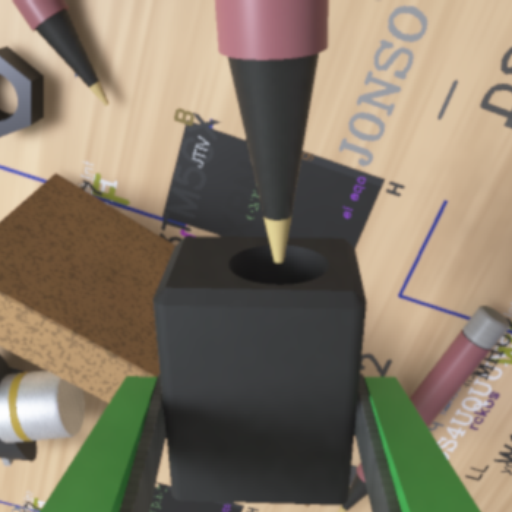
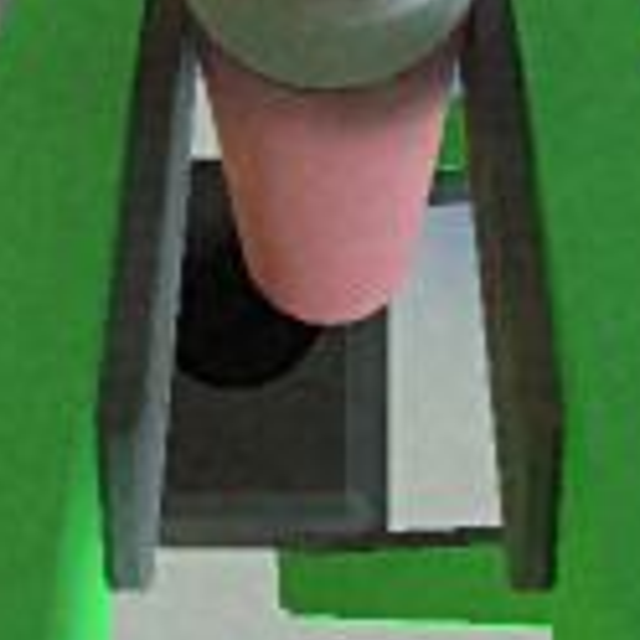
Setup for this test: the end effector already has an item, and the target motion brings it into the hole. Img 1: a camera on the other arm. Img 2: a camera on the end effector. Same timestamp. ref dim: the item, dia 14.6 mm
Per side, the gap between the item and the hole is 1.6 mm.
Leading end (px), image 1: (279, 260)
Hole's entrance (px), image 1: (278, 263)
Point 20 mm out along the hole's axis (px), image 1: (280, 148)
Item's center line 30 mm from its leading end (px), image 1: (273, 59)
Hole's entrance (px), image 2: (237, 299)
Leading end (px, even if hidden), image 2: (329, 288)
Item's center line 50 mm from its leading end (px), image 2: (329, 196)
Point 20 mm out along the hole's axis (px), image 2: (213, 261)
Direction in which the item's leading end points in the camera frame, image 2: [0.01, 0.33, 0.94]
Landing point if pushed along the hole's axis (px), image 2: (332, 296)
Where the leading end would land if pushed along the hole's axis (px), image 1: (278, 286)
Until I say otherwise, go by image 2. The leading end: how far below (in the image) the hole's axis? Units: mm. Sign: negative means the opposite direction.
-0.2
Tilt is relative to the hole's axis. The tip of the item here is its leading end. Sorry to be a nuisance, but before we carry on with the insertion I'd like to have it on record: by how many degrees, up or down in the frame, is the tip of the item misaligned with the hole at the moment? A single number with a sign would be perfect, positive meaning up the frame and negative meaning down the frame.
+2.1°
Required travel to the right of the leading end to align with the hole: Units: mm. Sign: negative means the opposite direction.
-9.4
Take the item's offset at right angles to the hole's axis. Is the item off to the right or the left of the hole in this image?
The right
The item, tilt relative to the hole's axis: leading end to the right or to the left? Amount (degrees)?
Left, 4.1°
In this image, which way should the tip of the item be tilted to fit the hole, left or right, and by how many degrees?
Right, 4.1 degrees
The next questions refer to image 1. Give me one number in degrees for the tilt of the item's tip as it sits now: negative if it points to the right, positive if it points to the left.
-2.2°
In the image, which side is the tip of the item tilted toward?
Right
